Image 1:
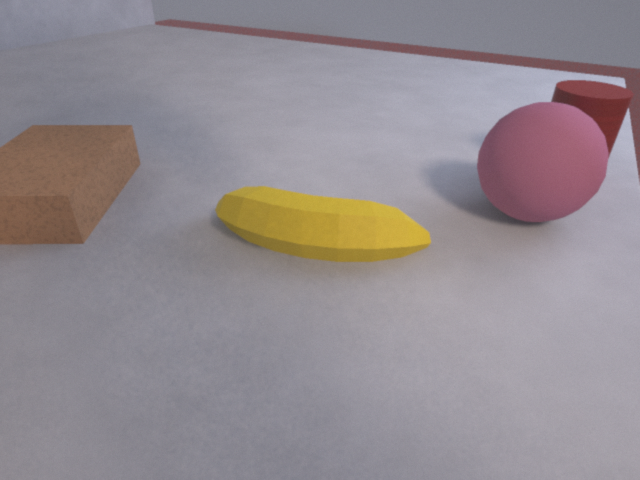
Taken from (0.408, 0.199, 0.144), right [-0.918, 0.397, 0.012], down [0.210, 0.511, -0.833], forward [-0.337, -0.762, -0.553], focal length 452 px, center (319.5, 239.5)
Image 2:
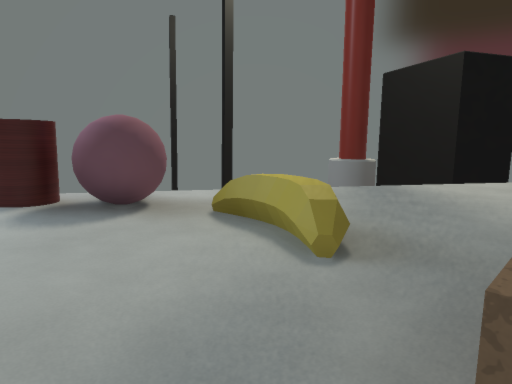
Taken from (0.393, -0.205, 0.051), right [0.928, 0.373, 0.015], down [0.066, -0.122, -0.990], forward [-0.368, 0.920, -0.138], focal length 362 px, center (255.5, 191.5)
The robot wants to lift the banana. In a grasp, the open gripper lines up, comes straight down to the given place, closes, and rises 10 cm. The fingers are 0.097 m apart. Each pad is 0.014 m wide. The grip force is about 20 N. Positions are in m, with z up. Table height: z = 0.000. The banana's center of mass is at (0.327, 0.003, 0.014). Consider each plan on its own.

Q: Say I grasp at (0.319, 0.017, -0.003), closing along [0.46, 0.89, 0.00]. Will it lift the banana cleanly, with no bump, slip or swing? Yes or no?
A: No

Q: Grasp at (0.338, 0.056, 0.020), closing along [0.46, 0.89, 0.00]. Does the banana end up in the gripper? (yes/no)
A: no
